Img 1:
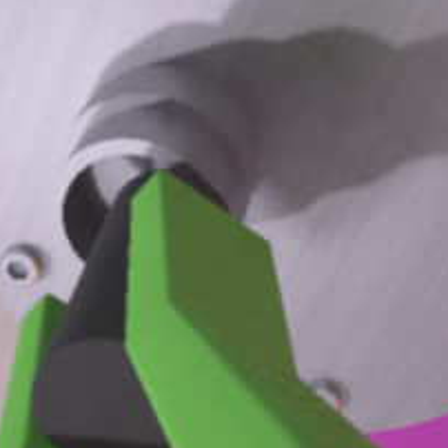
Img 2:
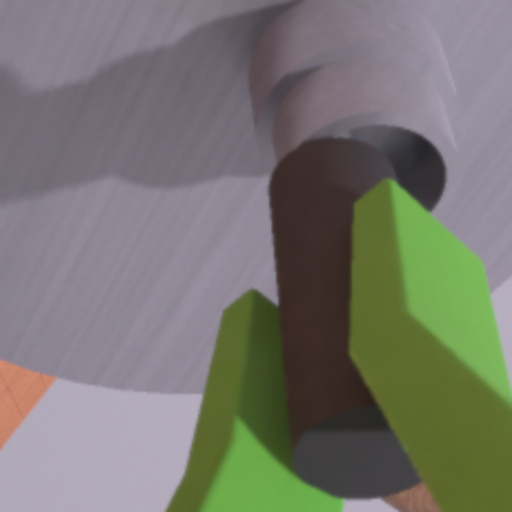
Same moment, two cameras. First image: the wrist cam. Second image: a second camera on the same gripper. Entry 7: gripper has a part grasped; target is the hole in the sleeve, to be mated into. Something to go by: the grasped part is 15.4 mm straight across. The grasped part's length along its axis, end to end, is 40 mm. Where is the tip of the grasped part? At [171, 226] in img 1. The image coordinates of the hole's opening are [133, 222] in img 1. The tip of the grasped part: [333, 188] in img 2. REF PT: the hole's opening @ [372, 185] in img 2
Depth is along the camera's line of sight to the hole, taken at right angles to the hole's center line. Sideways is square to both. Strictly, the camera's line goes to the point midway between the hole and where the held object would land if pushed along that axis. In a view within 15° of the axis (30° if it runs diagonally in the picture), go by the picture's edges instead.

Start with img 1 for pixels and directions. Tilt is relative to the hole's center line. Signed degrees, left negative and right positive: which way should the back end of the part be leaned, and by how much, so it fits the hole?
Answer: -2°

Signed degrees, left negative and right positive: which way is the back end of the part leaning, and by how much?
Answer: +2°

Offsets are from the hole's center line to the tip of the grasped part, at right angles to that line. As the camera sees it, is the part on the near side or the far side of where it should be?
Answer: the near side

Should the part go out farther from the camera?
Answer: Yes
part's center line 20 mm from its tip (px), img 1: [144, 305]
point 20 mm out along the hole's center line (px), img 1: [95, 299]
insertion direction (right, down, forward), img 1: [0.13, -0.50, 0.86]
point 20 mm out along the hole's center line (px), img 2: [399, 303]
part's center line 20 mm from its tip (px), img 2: [350, 307]
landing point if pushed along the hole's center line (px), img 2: [332, 185]
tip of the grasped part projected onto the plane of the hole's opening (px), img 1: [171, 224]

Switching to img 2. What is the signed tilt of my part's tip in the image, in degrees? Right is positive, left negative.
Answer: 2°

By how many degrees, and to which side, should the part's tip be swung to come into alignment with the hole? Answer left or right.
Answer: 2 degrees, left
